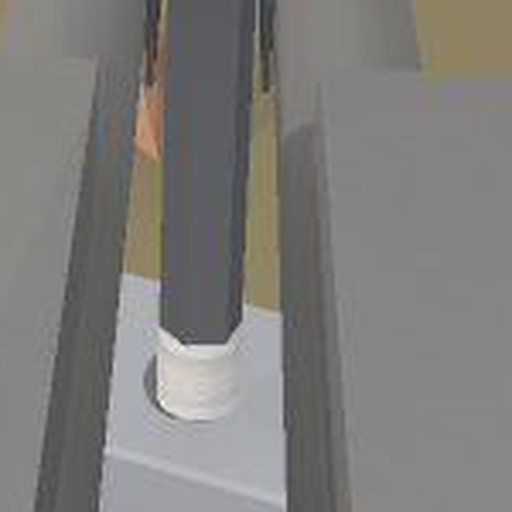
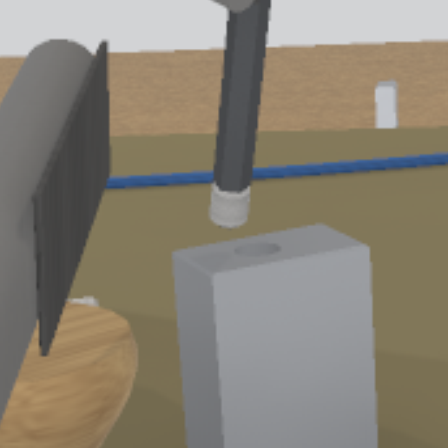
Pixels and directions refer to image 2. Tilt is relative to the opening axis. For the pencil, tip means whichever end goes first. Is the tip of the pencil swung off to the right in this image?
No.
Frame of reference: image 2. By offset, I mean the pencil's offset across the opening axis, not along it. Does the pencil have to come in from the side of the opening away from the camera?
Yes
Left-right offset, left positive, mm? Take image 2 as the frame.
5.3 mm
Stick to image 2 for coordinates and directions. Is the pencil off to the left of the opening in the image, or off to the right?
It's off to the left.
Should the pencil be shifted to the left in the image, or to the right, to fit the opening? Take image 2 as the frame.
It should be shifted to the right.
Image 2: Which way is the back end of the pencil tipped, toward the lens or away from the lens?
Toward the lens
